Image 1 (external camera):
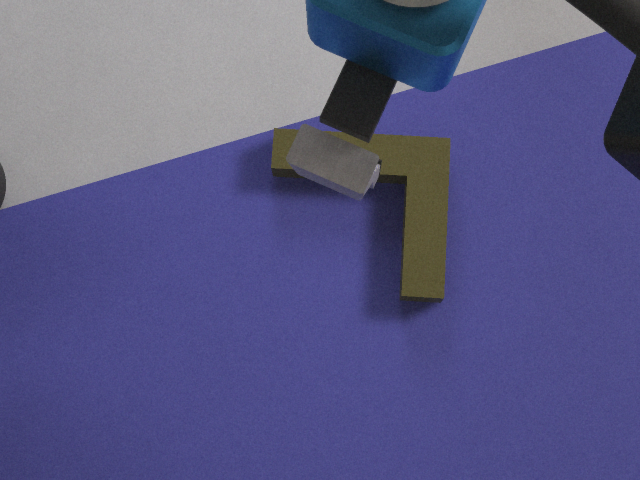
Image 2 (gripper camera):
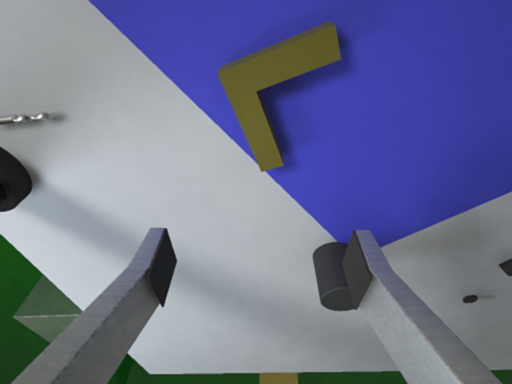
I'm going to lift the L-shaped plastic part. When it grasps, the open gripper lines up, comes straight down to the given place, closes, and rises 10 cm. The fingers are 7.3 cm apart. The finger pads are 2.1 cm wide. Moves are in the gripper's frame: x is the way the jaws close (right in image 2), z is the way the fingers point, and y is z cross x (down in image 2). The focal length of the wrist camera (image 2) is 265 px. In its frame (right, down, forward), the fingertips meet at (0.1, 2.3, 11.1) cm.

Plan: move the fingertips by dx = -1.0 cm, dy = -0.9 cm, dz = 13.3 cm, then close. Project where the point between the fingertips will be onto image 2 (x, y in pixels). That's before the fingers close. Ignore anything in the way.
(247, 103)

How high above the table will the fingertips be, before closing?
2.6 cm

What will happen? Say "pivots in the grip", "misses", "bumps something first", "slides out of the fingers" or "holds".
misses

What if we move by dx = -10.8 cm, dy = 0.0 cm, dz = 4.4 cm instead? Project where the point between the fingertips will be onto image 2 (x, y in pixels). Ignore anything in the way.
(64, 180)

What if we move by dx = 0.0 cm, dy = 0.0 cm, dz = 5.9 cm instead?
(260, 166)

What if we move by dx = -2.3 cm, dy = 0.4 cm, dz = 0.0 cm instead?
(204, 251)

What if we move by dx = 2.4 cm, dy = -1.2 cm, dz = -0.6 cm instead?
(323, 239)

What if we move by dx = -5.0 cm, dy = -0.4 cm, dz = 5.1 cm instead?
(171, 167)

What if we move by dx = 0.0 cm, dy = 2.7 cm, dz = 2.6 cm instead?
(259, 240)

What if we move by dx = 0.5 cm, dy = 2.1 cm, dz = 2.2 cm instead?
(269, 238)

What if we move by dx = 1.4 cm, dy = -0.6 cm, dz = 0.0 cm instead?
(293, 236)
